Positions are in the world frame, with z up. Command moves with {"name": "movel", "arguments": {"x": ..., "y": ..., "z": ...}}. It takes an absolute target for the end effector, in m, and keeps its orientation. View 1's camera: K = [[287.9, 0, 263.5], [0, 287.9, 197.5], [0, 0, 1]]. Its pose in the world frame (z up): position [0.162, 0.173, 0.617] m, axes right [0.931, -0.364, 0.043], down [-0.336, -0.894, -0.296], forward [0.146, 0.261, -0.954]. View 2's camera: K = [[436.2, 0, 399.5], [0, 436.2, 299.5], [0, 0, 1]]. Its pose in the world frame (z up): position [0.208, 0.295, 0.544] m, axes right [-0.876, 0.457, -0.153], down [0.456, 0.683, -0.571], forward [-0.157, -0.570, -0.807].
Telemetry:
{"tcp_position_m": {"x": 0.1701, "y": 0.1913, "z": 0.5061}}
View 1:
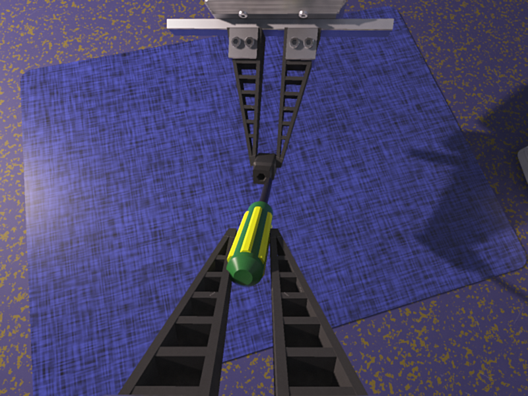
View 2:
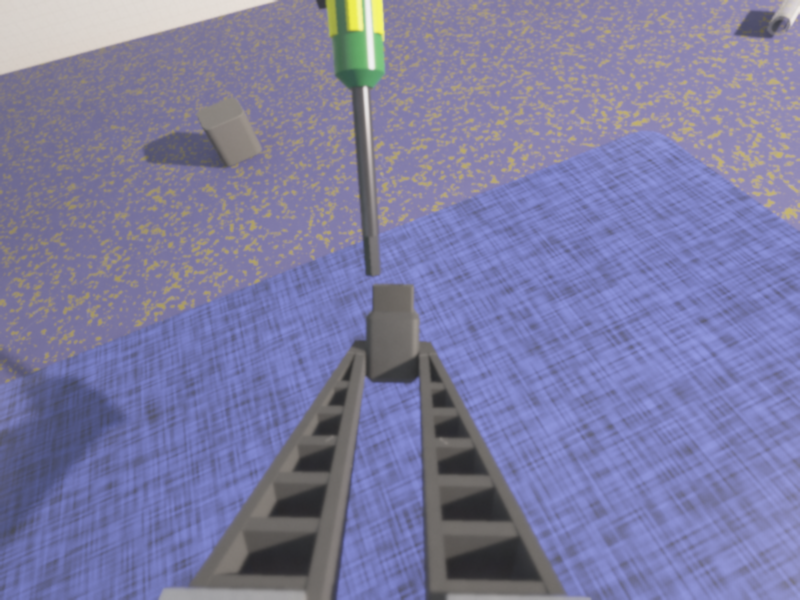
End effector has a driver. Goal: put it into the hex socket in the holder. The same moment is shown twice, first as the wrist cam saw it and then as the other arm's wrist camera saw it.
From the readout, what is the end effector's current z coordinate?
0.5061 m
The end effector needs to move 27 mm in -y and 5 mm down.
{"name": "movel", "arguments": {"x": 0.1701, "y": 0.1643, "z": 0.5011}}
